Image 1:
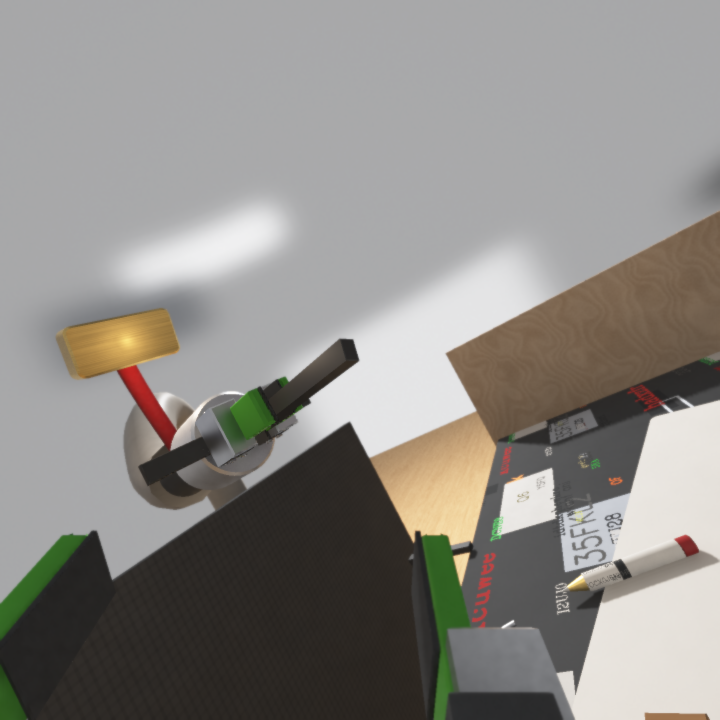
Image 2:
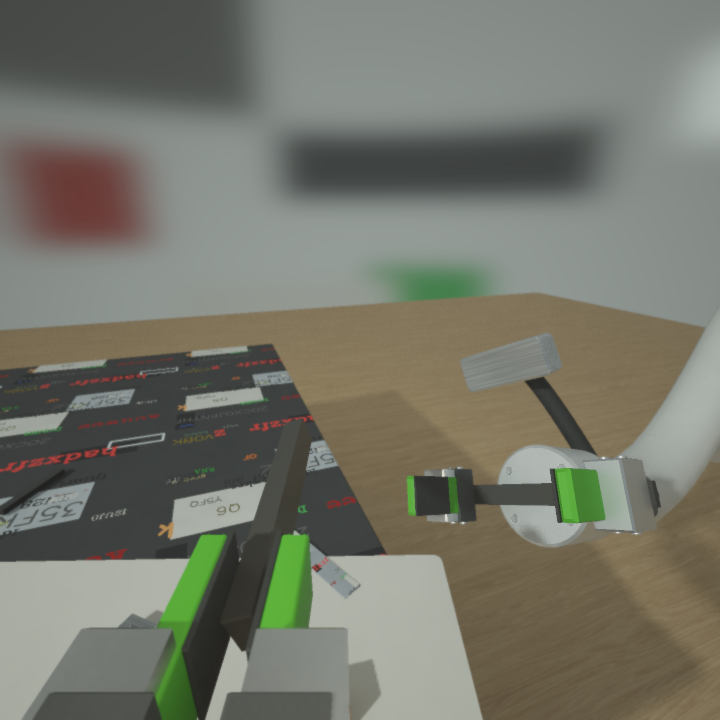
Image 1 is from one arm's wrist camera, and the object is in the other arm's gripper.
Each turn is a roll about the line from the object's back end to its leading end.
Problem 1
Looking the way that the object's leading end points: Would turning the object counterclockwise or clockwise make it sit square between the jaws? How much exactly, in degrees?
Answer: Clockwise, 19°

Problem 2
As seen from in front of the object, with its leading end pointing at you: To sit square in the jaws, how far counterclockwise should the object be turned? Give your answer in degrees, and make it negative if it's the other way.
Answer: 19

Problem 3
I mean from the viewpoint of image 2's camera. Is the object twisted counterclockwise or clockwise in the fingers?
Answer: Counterclockwise

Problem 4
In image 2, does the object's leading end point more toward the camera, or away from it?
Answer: Away

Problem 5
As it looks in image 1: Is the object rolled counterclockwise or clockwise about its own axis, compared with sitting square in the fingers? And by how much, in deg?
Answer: Clockwise, 19°
